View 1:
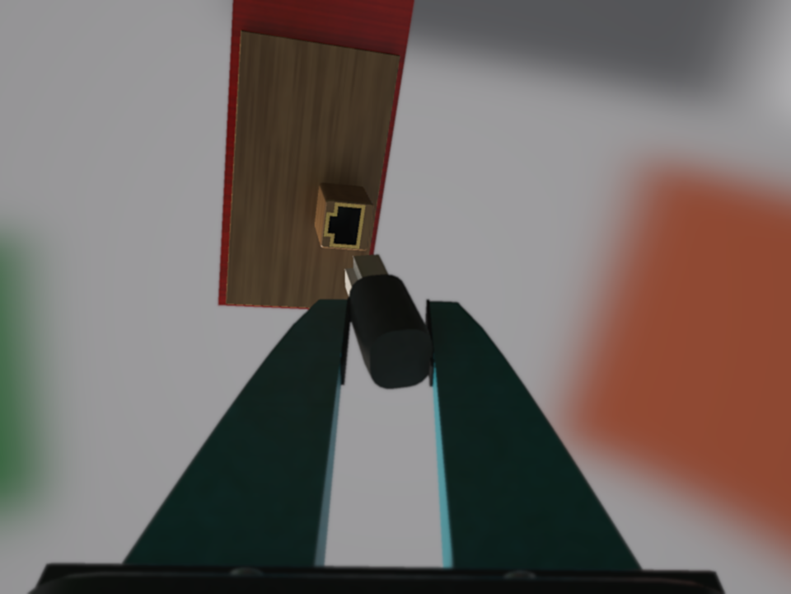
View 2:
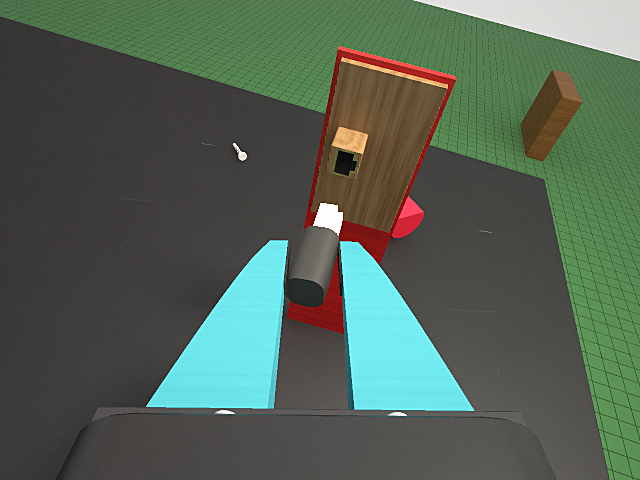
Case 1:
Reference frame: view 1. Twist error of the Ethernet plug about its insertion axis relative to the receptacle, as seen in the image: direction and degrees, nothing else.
counterclockwise 9°
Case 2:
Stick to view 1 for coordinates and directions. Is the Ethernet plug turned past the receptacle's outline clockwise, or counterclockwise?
counterclockwise
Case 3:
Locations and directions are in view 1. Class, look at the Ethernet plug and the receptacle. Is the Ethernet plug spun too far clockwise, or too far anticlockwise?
anticlockwise
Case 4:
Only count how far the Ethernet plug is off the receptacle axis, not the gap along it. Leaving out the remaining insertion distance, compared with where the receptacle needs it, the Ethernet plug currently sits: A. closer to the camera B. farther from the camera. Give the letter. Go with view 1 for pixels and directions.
A
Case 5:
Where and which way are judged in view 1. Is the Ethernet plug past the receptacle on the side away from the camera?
No
